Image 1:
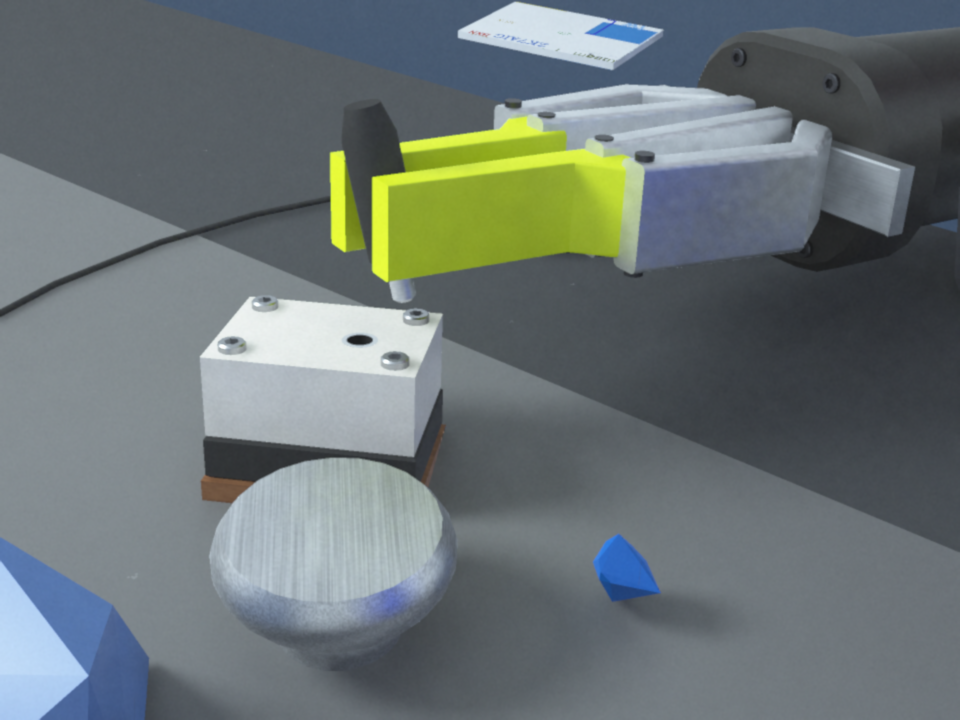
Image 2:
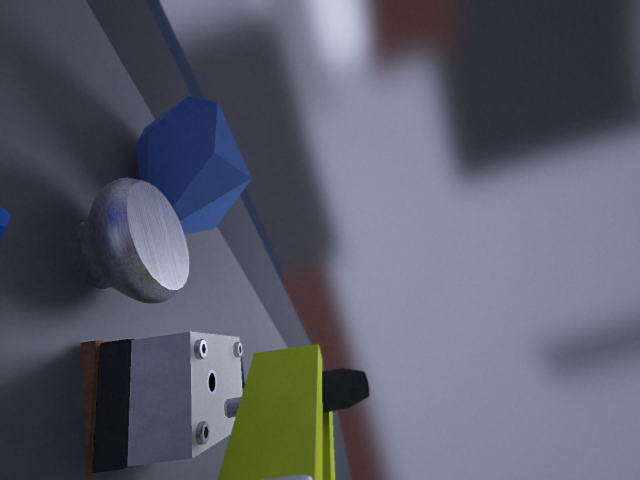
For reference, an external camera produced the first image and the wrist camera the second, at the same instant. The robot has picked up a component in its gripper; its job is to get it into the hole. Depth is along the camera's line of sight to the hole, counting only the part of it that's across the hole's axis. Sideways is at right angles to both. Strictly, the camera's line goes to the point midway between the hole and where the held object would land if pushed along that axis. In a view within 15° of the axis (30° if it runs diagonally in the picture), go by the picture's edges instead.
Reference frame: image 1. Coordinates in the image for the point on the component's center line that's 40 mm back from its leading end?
(367, 130)
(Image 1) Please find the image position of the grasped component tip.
(405, 299)
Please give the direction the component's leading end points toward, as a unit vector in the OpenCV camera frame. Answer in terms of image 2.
[-0.98, 0.11, -0.14]
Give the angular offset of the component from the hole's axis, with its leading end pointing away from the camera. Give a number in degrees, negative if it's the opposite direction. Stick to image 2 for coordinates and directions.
-12
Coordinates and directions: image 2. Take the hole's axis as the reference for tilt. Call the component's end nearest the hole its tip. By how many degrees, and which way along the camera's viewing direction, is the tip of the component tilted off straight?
12° toward the camera
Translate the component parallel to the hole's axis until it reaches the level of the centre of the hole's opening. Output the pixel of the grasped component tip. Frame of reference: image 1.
(404, 329)
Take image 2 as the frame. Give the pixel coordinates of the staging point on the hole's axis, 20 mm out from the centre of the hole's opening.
(268, 374)
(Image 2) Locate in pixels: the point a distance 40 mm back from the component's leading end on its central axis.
(348, 386)
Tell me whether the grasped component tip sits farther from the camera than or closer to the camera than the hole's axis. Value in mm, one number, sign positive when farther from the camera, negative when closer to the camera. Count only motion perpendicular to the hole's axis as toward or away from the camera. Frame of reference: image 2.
-8.4
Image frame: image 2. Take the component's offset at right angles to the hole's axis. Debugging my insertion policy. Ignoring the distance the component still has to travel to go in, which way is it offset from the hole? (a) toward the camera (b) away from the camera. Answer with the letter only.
a
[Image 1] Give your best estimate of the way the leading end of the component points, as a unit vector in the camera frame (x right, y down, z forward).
[0.18, 0.89, 0.42]
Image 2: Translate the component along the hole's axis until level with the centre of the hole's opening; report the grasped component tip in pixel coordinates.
(201, 412)
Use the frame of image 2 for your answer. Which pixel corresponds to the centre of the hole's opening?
(211, 382)
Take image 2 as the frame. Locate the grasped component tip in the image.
(225, 409)
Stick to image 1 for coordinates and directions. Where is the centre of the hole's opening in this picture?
(359, 340)
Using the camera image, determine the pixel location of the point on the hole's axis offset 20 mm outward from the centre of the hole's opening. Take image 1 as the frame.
(359, 257)
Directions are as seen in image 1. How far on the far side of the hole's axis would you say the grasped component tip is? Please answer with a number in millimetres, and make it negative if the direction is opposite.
+6.1
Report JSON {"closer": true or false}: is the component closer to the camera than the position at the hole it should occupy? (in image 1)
{"closer": false}
